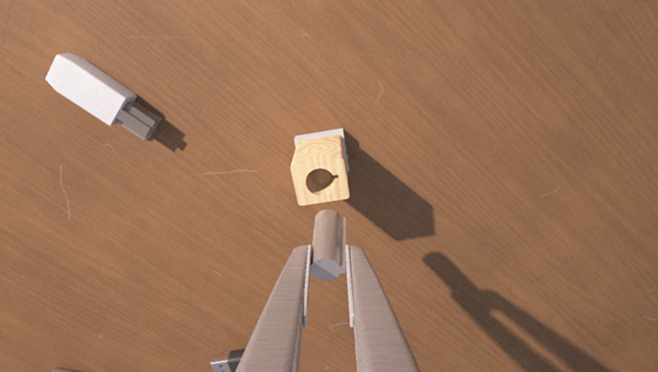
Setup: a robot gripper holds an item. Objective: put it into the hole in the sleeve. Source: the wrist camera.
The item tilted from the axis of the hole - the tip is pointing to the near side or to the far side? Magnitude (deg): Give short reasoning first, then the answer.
If it were straight, the item would be seen about 28° from end-on
It's seen about 39° from end-on
Its tail end leans 39 - 28 = 11° to the far side, so its tip points to the near side
Answer: near side, 11 degrees

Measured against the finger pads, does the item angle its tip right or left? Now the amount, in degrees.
right, 2 degrees

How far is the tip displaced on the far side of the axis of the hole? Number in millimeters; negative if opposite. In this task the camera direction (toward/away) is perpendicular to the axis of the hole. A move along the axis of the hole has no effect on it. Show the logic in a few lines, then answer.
Tip at (328, 219), hole at (320, 182)
Gap along the axis ≈ 7.4 mm
Pushed straight in, it lands at (328, 211)
Its miss has a component of 29.0 px to the far side
Scale that way ≈ 2.19 px/mm
Offset = 29.0 / 2.19 = 13.2 mm
Answer: 13.2

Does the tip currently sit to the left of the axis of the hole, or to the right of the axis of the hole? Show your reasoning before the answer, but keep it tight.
Tip at (328, 219), hole at (320, 182)
Gap along the axis ≈ 7.4 mm
Pushed straight in, it lands at (328, 211)
Its miss has a component of 9.4 px right
Scale that way ≈ 2.41 px/mm
Offset = 9.4 / 2.41 = 3.9 mm
Answer: right

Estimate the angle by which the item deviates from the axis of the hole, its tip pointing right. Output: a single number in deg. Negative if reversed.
1

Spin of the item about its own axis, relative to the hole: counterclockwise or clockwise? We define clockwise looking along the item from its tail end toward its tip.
clockwise

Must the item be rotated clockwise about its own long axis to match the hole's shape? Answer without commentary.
no
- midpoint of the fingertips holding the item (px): (328, 249)
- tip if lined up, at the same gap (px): (319, 189)
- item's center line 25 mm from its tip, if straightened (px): (327, 252)
